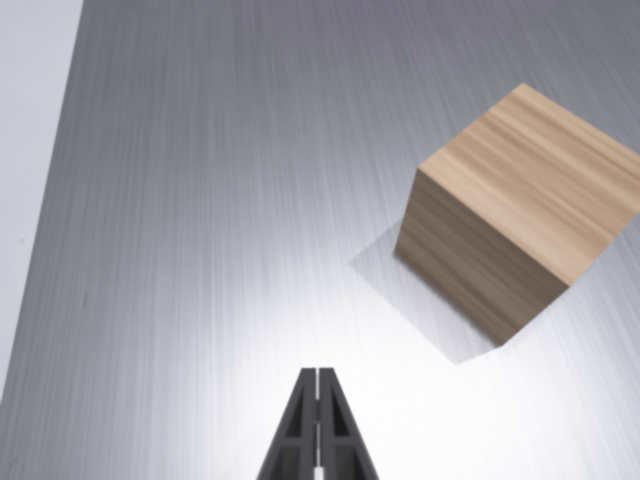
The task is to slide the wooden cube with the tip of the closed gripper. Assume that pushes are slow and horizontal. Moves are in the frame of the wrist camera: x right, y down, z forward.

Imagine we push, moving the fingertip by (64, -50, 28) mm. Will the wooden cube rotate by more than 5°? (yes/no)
no
